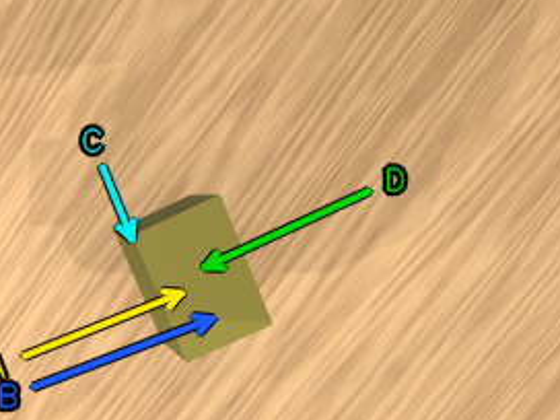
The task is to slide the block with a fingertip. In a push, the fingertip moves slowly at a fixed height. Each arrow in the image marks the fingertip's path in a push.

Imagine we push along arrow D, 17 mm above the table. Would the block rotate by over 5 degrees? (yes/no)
no
